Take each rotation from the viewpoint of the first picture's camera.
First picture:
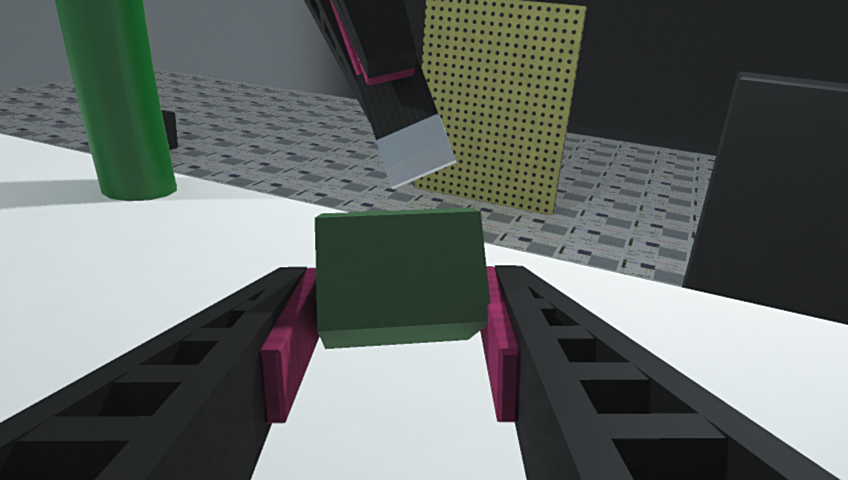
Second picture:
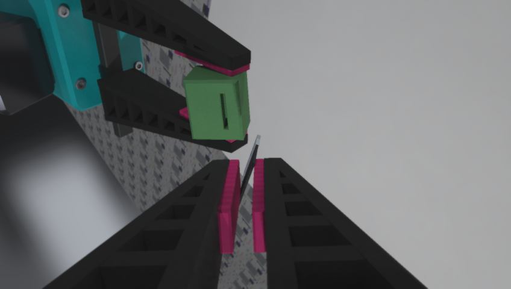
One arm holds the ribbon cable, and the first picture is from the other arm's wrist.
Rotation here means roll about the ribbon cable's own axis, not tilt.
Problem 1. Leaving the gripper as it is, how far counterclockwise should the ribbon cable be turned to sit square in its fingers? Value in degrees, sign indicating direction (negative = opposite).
-21
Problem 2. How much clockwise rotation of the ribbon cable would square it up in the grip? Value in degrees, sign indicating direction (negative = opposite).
21
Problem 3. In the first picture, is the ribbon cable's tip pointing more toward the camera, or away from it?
toward
